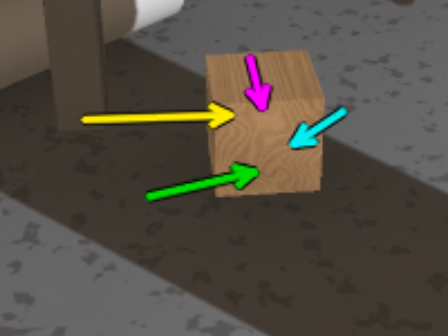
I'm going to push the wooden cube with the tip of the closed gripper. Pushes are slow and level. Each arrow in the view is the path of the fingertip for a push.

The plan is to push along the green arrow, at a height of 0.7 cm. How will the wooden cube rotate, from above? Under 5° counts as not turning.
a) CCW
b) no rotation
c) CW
a

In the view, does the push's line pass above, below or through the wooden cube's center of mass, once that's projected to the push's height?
Below it

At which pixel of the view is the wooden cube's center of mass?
[262, 122]

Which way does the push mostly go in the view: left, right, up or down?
right

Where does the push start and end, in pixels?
From [149, 196] to [254, 172]
